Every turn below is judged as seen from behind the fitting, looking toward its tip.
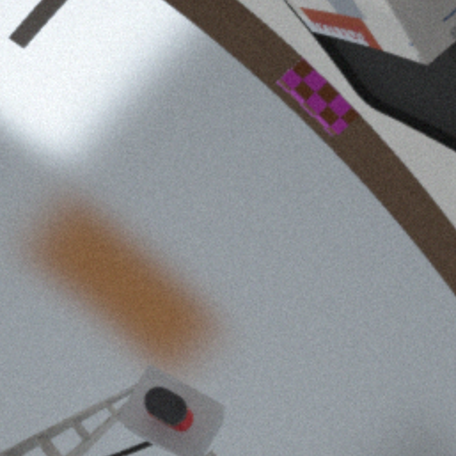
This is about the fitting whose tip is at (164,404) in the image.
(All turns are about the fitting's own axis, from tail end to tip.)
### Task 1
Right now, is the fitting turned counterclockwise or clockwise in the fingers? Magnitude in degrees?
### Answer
20° clockwise
